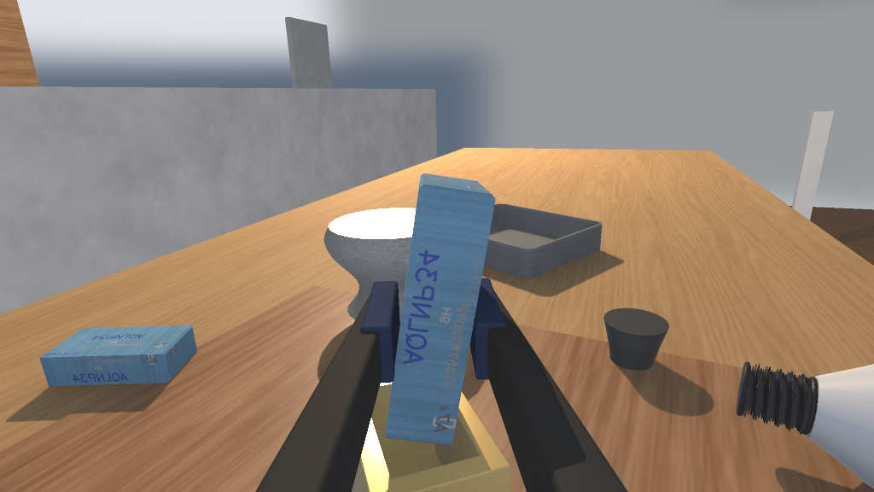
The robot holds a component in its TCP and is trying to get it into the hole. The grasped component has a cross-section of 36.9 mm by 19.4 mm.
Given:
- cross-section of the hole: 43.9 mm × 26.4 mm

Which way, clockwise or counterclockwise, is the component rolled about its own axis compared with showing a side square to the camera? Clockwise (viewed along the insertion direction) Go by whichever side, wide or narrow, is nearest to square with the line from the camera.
Counterclockwise

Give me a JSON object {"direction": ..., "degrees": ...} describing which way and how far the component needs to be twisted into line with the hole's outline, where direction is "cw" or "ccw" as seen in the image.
{"direction": "ccw", "degrees": 17}

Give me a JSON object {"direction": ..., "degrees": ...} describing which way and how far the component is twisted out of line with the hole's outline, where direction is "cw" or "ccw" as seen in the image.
{"direction": "cw", "degrees": 17}

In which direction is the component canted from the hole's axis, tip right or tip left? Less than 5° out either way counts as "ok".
Left

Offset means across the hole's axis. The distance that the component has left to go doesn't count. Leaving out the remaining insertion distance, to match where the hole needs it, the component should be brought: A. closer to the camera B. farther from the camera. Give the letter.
A

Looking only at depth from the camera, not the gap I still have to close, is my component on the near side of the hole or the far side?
It's on the far side.

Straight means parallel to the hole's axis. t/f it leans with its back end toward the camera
false

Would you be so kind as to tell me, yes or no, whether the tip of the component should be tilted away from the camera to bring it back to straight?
Yes

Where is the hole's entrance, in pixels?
(415, 419)

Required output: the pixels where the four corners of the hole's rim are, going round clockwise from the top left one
(362, 389), (433, 375), (480, 455), (390, 479)

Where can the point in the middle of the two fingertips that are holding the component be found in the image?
(432, 303)

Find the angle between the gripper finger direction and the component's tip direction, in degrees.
94°

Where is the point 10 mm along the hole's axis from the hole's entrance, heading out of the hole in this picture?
(414, 392)

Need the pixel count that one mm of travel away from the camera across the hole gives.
2.0

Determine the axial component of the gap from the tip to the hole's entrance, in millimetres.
3.0 mm

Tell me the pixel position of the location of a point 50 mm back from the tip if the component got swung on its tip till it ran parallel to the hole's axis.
(412, 261)

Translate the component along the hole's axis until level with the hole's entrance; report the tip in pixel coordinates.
(419, 415)

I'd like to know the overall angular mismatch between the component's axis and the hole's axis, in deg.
11°
